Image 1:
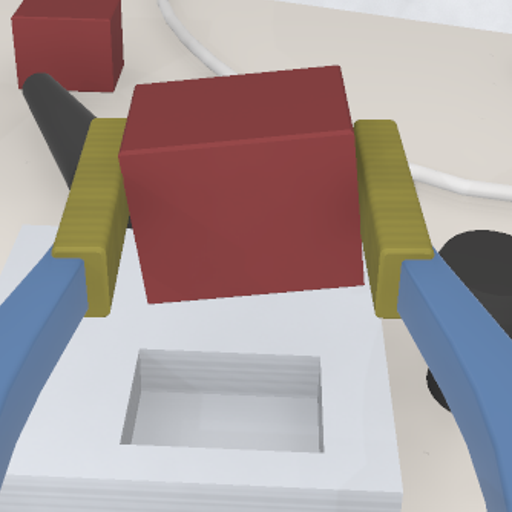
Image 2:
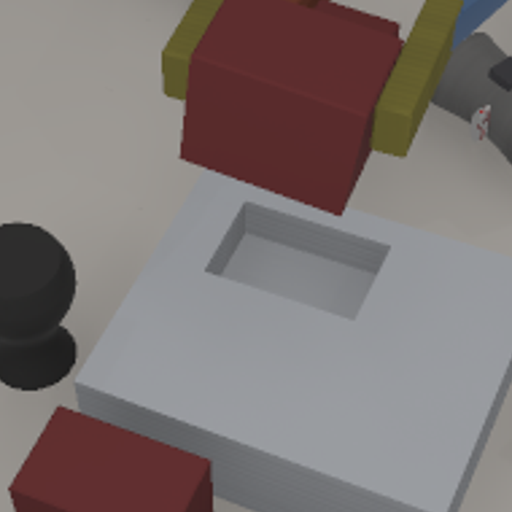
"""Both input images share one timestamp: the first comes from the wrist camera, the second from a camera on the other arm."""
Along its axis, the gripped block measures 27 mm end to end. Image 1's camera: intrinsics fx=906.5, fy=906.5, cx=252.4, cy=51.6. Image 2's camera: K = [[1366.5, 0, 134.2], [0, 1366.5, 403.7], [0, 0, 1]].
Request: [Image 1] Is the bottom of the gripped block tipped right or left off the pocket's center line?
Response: Right

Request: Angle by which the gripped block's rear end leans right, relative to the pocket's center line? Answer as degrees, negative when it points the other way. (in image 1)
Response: -7

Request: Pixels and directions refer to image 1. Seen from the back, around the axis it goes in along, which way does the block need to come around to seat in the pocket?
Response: Clockwise

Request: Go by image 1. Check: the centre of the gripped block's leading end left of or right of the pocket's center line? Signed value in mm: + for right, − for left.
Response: 4.6

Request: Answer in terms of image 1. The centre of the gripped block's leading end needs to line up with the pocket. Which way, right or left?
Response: Left

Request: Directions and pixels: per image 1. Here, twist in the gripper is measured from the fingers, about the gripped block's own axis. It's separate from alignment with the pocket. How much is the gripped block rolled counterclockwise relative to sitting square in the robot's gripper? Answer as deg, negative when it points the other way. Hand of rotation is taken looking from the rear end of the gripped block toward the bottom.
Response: 0

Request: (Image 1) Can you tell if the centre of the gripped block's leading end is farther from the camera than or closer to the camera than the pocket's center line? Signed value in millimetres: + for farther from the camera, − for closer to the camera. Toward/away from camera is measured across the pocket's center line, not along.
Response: 0.9

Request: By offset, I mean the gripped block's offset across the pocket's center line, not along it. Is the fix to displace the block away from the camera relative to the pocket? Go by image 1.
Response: No
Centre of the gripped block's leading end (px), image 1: (255, 253)
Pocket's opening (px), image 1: (225, 397)
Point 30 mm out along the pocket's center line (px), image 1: (226, 259)
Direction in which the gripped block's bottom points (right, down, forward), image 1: [0.11, 0.90, 0.43]
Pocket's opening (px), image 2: (297, 258)
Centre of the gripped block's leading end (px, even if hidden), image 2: (278, 152)
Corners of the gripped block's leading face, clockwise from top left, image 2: (220, 91), (372, 144), (338, 216), (182, 159)
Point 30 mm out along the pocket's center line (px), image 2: (301, 157)
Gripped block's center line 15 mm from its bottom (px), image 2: (288, 96)
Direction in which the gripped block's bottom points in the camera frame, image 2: [-0.04, 0.52, 0.85]
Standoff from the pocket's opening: 30.6 mm
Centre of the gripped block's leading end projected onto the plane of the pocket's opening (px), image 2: (275, 255)
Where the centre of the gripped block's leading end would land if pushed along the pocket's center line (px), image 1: (252, 394)

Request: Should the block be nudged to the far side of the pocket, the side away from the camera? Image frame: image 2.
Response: No

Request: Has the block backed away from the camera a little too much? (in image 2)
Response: Yes

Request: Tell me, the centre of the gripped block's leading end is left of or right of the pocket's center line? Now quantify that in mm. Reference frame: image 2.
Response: 4.6 mm left

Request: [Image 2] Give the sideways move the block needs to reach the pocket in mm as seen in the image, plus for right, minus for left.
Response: +4.6 mm
